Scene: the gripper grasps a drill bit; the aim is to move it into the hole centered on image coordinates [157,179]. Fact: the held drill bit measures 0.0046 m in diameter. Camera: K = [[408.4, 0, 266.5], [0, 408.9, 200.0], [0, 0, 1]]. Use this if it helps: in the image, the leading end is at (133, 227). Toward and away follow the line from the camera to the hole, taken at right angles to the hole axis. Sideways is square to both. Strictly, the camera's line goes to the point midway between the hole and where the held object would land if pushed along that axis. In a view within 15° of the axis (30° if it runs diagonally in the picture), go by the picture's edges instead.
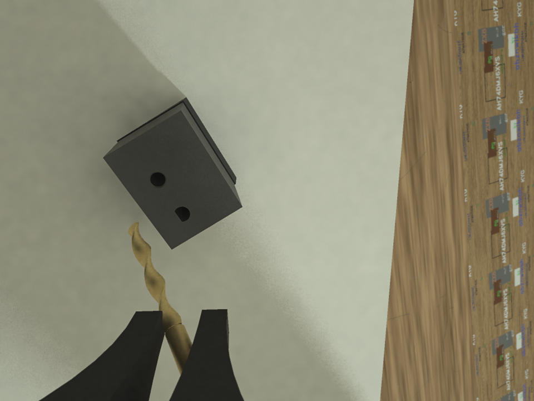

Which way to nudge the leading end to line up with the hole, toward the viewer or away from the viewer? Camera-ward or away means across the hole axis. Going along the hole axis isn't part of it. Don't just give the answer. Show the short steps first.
Leading end at (133, 227), hole at (157, 179)
Gap along the axis ≈ 25.3 mm
Pushed straight in, it lands at (143, 199)
Its miss has a component of 23.3 px away from the viewer
Scale that way ≈ 2.89 px/mm
Offset = 23.3 / 2.89 = 8.1 mm
Answer: toward

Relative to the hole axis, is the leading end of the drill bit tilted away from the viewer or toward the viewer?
toward

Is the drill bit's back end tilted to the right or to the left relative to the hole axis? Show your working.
Leading end at (133, 227)
30 mm back along its center line: (168, 315)
If it were straight, that would be at (114, 281)
The difference has a component of 64.4 px to the right
At about 4.69 px/mm, that's 64.4 / 4.69 = 13.7 mm
Its back end leans asin(13.7 / 30) = 27° that way, so its leading end points to the left
Answer: right

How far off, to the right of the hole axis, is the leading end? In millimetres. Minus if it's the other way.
-2.4

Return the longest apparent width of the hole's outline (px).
15 px

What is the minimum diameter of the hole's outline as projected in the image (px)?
14 px

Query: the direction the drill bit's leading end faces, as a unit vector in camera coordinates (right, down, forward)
[-0.47, -0.63, 0.62]

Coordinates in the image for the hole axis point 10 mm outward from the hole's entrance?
(155, 188)
